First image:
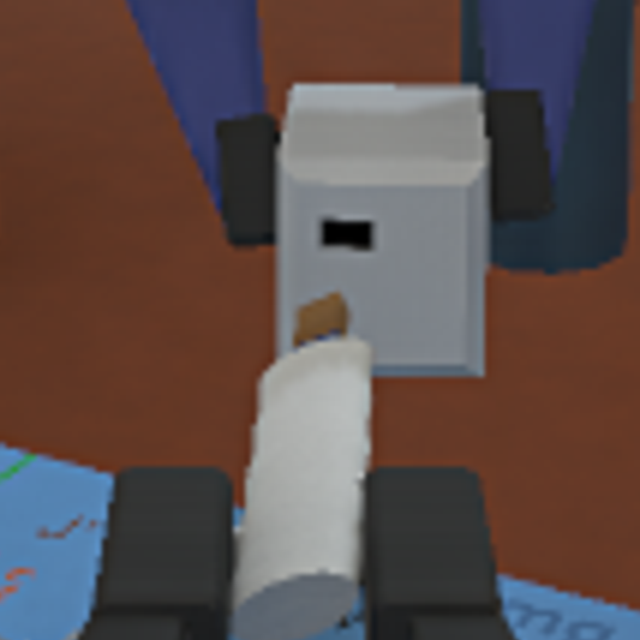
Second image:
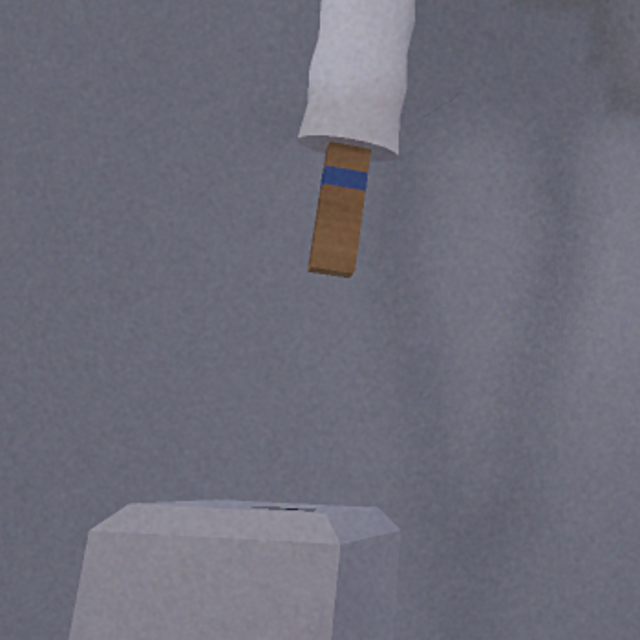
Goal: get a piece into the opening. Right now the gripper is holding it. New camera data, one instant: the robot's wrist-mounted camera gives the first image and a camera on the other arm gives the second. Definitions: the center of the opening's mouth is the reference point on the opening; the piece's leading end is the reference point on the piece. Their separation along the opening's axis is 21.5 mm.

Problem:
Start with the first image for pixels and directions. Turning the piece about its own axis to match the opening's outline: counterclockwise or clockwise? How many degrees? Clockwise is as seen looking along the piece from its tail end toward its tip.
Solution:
clockwise, 25 deg

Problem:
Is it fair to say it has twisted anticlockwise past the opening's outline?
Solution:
Yes

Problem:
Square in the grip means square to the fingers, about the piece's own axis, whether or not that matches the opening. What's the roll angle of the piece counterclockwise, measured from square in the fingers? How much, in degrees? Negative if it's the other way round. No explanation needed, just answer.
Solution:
26

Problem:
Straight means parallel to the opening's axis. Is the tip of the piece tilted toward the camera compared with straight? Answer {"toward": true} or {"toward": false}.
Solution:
{"toward": true}
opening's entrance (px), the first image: (346, 234)
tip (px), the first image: (323, 307)
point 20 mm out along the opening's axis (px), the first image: (340, 299)
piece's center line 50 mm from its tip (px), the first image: (294, 600)
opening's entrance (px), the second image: (286, 508)
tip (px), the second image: (330, 272)
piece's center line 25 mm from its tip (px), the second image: (362, 52)
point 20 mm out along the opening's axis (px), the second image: (313, 287)
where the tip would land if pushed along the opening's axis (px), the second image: (304, 509)
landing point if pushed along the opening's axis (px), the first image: (331, 237)

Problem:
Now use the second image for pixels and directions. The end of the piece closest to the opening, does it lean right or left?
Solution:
It leans left.

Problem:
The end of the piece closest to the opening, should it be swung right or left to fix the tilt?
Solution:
It should be swung right.
